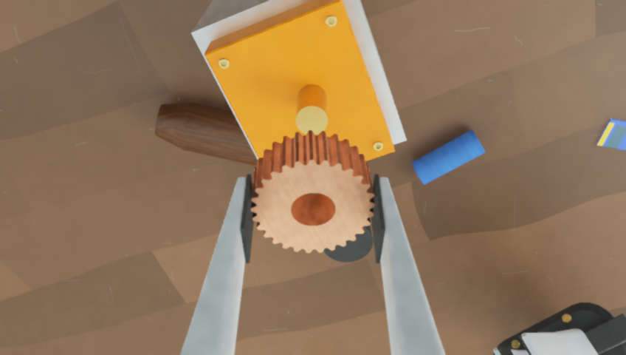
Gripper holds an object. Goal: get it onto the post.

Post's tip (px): [311, 120]
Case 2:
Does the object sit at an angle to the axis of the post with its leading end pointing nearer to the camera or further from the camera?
Nearer
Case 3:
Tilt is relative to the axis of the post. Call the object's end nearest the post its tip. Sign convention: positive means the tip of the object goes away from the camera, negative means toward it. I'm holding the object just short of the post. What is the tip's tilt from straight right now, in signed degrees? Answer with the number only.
-6.3
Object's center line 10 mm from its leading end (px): [312, 202]
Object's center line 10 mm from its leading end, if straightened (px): [311, 198]
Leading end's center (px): [311, 178]
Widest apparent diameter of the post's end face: 32 px
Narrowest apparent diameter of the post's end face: 29 px
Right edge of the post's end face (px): [327, 120]
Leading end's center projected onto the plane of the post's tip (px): [311, 120]
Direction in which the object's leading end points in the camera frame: [-0.03, -0.62, 0.79]
